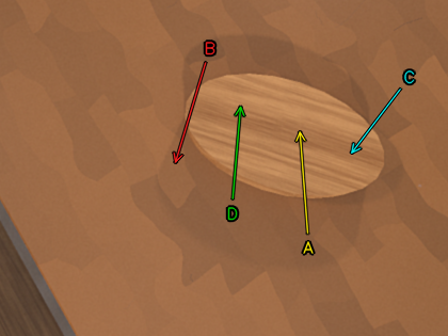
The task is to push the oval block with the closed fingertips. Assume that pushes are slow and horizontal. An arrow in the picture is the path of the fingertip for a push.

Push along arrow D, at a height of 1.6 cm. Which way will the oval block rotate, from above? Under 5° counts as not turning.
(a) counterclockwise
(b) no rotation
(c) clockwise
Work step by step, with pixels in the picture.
The push goes from [232, 198] to [240, 106].
In the picture, it goes mostly up.
The center of mass is at [280, 136].
The push's line passes left of the center of mass.
Pushing up, left of the center of mass, turns it clockwise.
Answer: c
